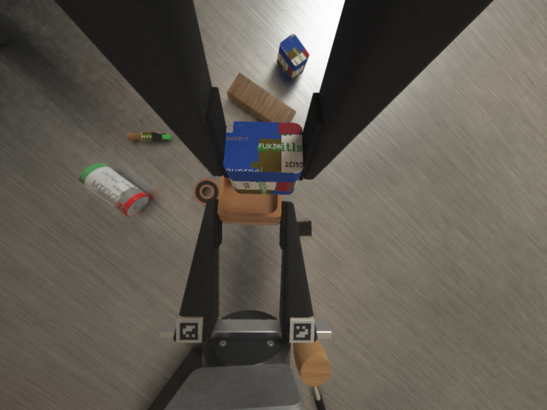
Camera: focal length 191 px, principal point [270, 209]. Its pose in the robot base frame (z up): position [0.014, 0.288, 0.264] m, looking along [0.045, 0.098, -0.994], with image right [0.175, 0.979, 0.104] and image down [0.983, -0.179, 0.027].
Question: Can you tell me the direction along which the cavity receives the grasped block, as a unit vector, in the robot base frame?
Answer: [0.29, 0.00, -0.96]
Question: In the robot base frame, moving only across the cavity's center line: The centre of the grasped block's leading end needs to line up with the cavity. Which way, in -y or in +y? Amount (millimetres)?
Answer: -y, 10 mm
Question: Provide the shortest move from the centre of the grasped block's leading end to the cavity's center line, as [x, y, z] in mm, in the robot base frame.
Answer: [0.3, -9.7, 0.1]
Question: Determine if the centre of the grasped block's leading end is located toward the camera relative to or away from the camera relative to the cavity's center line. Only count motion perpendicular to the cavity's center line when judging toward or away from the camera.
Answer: Away
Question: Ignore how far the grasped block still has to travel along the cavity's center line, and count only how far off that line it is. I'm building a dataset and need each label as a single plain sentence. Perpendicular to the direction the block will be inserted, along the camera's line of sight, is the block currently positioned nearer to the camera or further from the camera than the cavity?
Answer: It is positioned further from the camera.
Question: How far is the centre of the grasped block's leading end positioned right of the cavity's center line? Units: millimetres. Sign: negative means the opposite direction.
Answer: +10
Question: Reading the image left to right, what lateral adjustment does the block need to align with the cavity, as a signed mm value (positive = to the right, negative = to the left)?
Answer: -10 mm
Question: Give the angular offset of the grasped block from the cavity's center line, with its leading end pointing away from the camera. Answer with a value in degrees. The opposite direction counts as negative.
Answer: +1
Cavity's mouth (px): [250, 192]
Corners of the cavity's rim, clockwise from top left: [224, 173], [277, 174], [277, 213], [221, 212]
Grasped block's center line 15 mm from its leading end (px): [264, 161]
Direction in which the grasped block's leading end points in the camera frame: [-0.01, 0.24, 0.97]
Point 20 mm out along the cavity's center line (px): [248, 181]
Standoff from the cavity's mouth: 25 mm
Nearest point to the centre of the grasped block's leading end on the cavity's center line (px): [248, 177]
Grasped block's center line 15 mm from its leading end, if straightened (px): [265, 160]
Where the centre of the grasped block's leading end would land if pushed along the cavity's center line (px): [264, 190]
